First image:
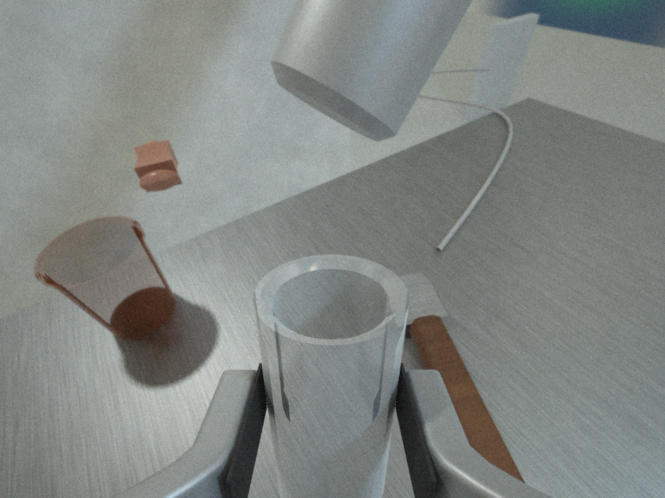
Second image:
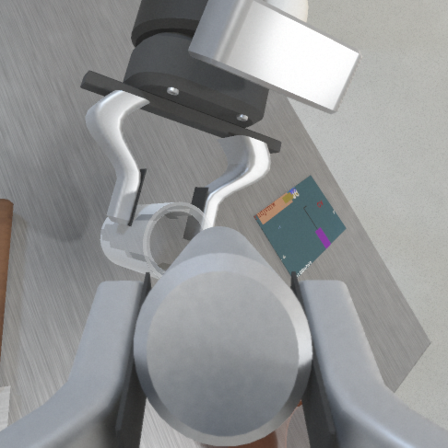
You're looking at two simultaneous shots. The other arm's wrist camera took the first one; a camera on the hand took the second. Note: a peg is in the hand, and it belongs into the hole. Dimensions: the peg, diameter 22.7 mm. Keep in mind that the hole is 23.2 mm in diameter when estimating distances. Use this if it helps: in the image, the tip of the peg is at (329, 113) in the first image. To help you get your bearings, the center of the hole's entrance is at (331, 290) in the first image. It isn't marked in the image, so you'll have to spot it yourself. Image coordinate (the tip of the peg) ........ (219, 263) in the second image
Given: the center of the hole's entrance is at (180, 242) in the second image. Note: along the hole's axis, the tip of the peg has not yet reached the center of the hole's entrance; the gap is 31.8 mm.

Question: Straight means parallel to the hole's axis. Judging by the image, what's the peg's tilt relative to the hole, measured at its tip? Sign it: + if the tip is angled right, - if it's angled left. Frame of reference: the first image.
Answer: -28°
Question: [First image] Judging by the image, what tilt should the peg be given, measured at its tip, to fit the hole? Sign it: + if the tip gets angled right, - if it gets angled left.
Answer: 28°
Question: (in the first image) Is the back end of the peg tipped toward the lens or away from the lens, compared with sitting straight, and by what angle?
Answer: Away from the lens, 9°
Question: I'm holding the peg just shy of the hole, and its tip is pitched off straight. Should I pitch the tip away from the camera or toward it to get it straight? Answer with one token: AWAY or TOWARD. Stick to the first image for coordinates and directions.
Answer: AWAY
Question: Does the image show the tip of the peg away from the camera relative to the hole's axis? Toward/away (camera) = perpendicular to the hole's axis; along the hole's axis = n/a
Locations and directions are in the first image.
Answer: Yes
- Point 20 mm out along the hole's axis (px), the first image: (331, 191)
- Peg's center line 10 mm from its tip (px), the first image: (359, 52)
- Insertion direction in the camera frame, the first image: [0.00, 0.89, 0.46]
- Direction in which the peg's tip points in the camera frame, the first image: [-0.47, 0.84, 0.28]
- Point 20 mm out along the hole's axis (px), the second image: (204, 245)
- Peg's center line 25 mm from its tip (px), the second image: (220, 276)
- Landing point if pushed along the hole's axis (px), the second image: (178, 255)
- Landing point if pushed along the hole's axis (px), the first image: (329, 277)
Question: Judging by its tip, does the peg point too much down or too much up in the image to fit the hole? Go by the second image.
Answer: up
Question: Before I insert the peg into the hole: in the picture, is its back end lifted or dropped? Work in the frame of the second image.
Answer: Dropped
